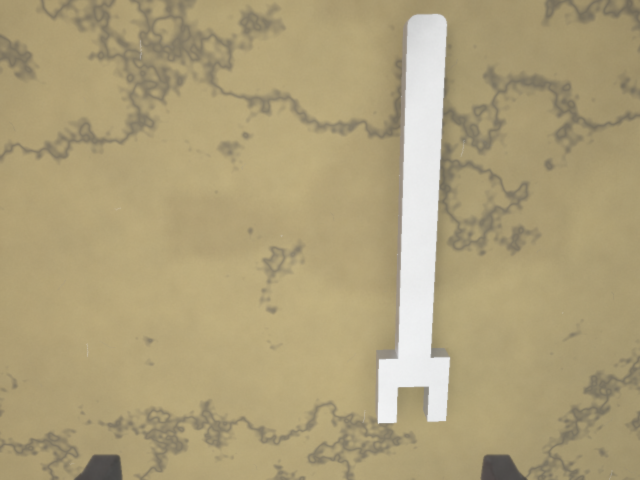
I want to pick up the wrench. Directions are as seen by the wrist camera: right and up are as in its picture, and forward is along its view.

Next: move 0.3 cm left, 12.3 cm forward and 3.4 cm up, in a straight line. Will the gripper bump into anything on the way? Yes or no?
No

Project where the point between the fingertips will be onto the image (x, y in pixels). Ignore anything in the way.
(306, 282)

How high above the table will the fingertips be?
3.9 cm

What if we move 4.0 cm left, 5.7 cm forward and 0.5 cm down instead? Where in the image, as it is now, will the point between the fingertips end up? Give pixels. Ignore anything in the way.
(200, 404)

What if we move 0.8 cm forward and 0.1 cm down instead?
(304, 455)
